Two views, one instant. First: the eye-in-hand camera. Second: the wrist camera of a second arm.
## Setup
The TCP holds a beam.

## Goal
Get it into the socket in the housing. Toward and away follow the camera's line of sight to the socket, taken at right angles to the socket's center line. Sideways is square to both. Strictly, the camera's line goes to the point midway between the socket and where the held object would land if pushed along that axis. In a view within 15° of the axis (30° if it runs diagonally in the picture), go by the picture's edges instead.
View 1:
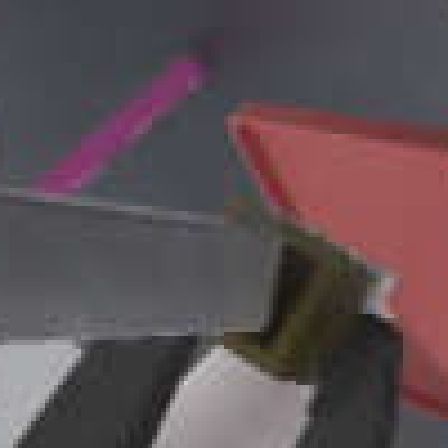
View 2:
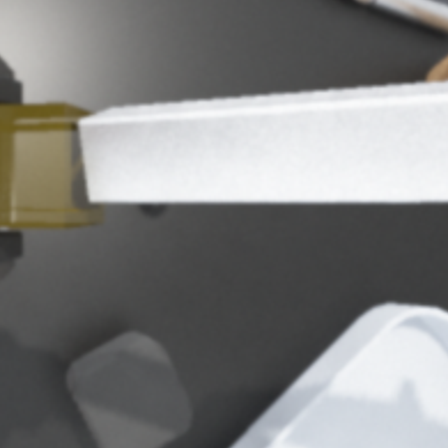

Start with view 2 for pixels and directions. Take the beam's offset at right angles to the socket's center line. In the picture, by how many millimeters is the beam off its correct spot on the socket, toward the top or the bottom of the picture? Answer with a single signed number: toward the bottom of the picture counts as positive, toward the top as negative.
-3 mm
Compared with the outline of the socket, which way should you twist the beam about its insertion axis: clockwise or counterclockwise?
Twist it clockwise.
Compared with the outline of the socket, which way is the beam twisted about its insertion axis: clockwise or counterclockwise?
It's twisted counterclockwise.
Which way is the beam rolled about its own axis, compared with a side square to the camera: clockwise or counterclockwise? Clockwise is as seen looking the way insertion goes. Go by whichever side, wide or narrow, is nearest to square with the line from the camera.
counterclockwise
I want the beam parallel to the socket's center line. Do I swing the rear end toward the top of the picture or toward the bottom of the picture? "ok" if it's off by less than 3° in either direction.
ok
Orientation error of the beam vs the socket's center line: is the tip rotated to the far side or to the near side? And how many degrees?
far side, 8°
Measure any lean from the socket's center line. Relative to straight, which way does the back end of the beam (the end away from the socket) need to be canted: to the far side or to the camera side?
Far side
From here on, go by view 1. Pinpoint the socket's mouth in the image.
x=251, y=283
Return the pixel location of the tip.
x=231, y=272
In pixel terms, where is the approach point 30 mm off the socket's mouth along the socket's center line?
x=177, y=251
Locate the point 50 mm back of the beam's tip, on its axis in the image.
x=50, y=262
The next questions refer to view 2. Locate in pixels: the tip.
x=103, y=153
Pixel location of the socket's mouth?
x=86, y=167
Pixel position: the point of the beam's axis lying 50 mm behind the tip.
x=401, y=141
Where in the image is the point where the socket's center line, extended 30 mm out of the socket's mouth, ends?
x=250, y=165
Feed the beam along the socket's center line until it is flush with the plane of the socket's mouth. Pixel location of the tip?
x=86, y=154
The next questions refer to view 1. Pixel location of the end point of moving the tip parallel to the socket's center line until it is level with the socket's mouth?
x=238, y=275
